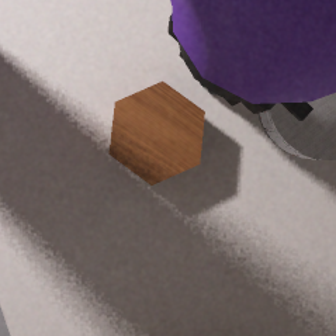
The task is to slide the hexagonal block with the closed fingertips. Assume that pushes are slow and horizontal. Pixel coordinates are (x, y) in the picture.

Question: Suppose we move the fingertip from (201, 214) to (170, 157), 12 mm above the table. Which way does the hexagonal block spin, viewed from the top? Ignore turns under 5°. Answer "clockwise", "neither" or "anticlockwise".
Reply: neither

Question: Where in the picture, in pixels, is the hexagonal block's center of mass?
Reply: (156, 133)
